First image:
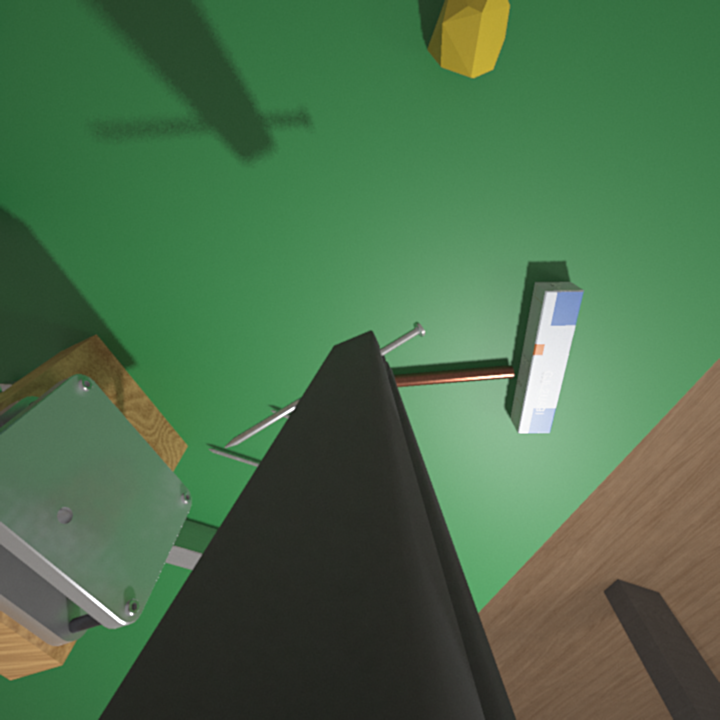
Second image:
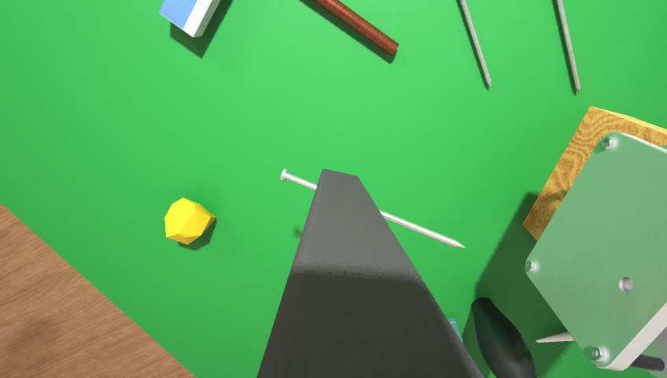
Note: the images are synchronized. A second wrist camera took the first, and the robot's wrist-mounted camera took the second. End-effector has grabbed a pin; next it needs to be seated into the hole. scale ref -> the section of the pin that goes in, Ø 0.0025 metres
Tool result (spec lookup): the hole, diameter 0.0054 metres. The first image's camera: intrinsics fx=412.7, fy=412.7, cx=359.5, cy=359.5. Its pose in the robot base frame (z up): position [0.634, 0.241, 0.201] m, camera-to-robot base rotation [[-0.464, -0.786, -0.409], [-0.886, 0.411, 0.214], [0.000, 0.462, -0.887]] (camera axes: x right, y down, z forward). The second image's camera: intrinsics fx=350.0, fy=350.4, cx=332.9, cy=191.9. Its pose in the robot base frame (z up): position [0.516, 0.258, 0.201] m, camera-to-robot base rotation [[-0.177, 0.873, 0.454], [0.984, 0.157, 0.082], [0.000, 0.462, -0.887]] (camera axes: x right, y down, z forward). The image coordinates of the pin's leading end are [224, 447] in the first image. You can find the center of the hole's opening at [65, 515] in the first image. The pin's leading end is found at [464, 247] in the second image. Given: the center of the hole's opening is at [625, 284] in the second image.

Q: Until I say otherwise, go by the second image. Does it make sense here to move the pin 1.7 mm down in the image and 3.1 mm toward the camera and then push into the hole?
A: No. Swing the pin's rear end 11° down in the image and 19° toward the camera, pivoting on its tip. Then make that move, and slide it straight in.
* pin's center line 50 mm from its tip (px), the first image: [362, 363]
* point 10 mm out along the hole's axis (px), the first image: [89, 506]
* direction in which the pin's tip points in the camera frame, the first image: [-0.85, 0.51, -0.15]
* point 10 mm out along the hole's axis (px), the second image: [601, 279]
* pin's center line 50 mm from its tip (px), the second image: [335, 195]
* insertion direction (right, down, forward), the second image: [0.97, 0.20, 0.11]
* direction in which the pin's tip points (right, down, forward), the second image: [0.90, 0.36, -0.23]
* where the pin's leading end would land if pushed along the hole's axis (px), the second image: [618, 278]
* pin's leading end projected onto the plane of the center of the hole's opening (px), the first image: [71, 506]
